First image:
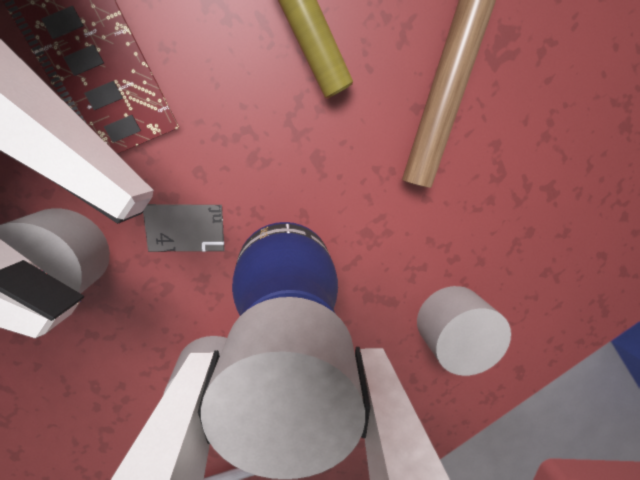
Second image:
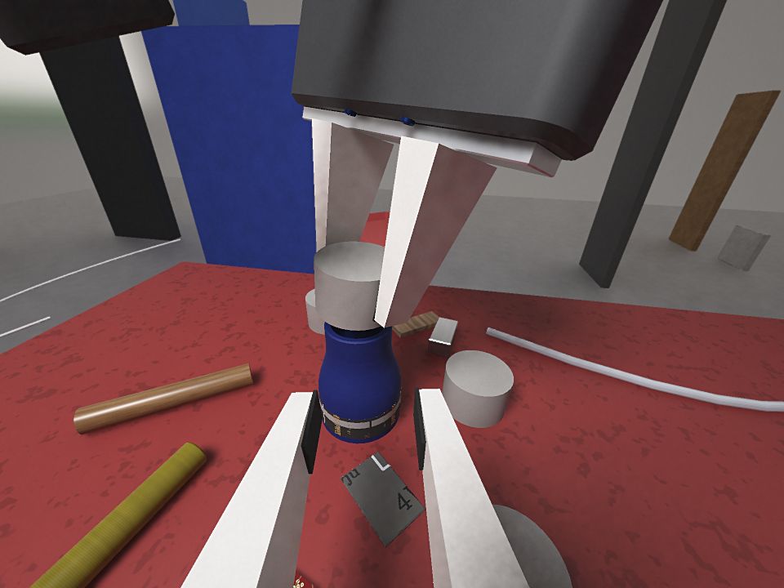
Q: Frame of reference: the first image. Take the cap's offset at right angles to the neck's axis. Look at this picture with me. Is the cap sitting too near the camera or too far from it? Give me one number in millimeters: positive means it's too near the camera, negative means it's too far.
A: +1.1 mm
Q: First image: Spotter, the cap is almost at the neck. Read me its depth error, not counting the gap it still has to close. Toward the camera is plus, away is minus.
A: +1.1 mm
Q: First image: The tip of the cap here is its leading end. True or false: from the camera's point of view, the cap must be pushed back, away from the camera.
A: True
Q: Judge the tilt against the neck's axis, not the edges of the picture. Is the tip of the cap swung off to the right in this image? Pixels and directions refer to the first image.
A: Yes.
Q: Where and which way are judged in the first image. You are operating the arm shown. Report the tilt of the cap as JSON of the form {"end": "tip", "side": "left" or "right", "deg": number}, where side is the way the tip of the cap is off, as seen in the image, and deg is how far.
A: {"end": "tip", "side": "right", "deg": 5.9}
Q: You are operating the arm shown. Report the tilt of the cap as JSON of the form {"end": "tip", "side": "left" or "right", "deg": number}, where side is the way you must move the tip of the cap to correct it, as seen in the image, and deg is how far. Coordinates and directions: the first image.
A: {"end": "tip", "side": "left", "deg": 5.9}
